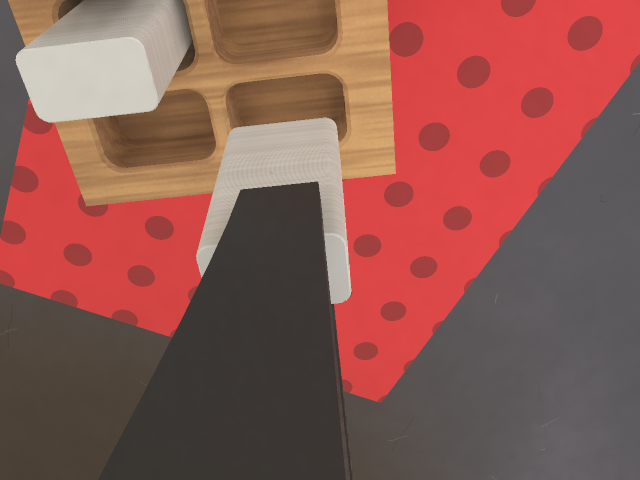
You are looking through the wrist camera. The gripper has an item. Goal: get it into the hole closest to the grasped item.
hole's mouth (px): x=287, y=116
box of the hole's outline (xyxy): [221, 72, 348, 157]
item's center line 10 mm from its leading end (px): x=284, y=167
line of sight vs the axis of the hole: 23 deg
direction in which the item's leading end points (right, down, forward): [-0.01, -0.56, 0.83]
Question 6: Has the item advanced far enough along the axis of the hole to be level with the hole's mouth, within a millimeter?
no
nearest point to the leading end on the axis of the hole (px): x=284, y=144
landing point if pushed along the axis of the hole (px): x=287, y=123
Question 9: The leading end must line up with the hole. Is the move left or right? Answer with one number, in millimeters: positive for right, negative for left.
-0.4
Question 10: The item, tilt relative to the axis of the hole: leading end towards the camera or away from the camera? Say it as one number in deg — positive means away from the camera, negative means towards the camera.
0
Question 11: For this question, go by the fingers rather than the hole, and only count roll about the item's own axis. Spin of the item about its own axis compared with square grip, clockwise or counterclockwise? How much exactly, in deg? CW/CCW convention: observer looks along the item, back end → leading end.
0 deg
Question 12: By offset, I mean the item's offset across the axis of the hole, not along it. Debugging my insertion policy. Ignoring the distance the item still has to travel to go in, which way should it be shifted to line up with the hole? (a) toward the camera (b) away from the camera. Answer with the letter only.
a
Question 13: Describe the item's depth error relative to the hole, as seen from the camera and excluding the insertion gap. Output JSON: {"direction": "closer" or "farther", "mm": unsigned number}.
{"direction": "farther", "mm": 2.4}
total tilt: 0 deg
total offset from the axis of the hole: 2.4 mm
